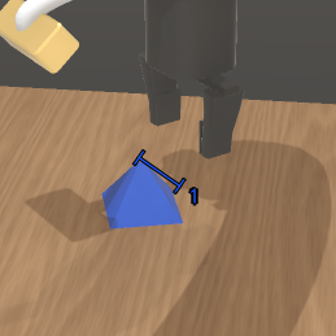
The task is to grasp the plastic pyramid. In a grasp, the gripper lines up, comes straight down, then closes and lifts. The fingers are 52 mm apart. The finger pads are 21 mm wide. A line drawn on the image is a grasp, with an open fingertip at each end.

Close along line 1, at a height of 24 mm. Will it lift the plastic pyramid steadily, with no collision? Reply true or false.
false
